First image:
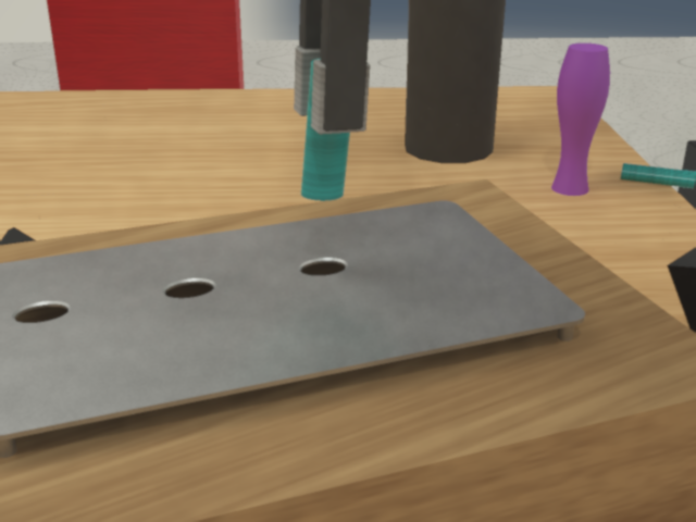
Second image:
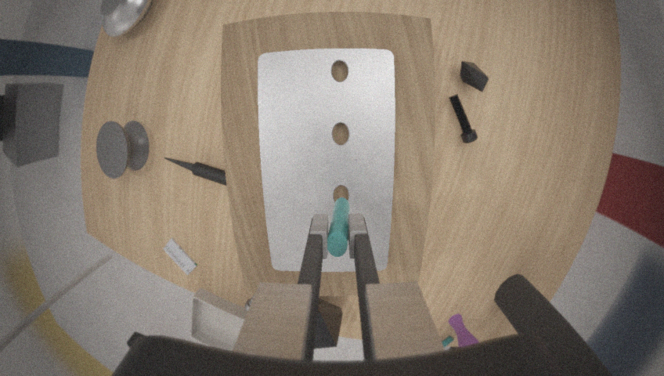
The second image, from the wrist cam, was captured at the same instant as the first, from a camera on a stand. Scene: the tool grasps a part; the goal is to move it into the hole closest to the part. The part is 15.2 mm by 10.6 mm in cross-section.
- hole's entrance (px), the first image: (323,266)
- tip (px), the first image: (322,194)
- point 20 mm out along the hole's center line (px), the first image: (322,215)
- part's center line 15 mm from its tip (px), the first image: (326,153)
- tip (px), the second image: (342,207)
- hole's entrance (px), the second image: (341,196)
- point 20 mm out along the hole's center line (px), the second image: (341,204)
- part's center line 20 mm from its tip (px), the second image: (340,221)
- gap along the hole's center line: 28.0 mm
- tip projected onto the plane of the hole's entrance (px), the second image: (341,195)
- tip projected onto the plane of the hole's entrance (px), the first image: (323,266)

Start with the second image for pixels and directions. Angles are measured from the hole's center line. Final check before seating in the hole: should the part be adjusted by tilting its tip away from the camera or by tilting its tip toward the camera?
It should be adjusted by tilting its tip 4.2° away from the camera.

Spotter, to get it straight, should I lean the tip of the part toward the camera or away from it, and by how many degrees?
Away from the camera, 4.2°

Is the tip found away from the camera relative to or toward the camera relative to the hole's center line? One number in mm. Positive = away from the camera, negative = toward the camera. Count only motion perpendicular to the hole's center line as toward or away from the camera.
0.0

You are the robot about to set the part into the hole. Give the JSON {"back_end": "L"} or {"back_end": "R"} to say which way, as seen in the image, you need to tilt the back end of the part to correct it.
{"back_end": "R"}

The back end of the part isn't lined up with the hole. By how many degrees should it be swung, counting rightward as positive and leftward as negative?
+4.3°
